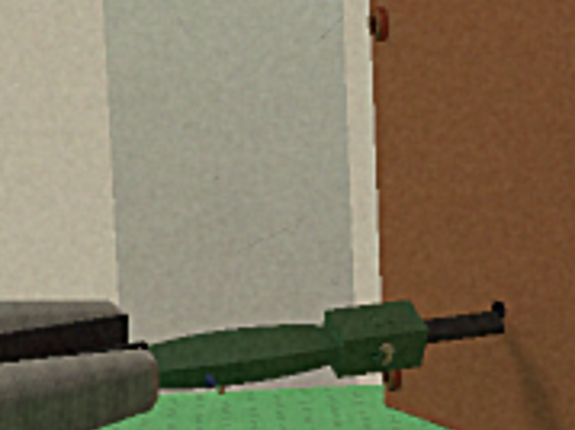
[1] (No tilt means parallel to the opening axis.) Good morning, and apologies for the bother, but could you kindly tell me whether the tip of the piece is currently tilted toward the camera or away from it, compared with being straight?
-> Away

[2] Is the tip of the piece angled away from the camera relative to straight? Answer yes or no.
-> yes

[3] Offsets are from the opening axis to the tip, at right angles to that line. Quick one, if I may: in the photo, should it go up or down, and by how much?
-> Up, 2 mm

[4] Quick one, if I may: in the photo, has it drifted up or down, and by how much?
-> Down, 2 mm

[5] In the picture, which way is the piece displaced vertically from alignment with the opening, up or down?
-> Down

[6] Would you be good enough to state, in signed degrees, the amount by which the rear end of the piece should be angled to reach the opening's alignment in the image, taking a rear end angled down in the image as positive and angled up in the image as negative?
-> -2°

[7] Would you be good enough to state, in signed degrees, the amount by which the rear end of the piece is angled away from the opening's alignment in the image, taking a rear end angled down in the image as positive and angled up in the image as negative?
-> +2°
